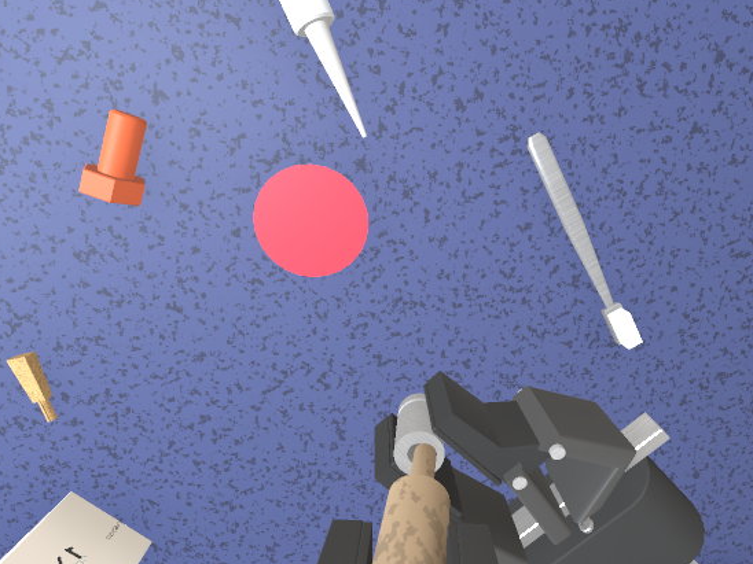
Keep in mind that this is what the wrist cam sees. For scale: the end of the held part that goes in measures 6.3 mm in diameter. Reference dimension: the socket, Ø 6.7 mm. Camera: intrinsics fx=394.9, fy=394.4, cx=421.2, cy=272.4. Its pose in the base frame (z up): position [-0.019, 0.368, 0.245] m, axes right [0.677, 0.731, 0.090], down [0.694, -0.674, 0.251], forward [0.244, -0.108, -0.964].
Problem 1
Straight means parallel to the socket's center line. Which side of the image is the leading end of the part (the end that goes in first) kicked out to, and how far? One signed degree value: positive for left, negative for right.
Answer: -6°
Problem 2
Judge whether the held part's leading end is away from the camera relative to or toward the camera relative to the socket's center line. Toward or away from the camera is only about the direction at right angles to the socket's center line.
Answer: Toward
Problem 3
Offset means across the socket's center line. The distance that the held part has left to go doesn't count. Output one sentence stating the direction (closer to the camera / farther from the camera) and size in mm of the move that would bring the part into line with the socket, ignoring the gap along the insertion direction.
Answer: Move it 2.9 mm farther from the camera.
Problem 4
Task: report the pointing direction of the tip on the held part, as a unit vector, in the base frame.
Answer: [0.12, 0.16, -0.98]
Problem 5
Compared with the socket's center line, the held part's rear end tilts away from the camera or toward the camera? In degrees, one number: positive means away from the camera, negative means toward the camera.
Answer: 5
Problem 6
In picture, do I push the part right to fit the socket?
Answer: No
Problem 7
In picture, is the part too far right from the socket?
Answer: Yes
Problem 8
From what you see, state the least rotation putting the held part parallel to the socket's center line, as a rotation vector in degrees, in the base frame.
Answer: [-8, 1, -1]
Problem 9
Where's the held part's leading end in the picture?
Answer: (425, 452)
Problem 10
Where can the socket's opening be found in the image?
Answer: (419, 454)
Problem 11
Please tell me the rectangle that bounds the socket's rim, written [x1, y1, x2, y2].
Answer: [407, 444, 430, 464]
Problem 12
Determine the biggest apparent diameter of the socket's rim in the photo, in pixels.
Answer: 23 px
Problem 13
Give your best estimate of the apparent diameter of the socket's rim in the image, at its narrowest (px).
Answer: 20 px
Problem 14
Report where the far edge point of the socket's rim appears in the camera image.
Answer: (419, 464)
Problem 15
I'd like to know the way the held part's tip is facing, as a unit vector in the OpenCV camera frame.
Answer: [0.11, -0.27, 0.96]
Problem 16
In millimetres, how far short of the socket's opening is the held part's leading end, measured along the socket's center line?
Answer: 3.2 mm
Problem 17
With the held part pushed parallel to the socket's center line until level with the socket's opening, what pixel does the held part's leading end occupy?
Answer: (425, 445)
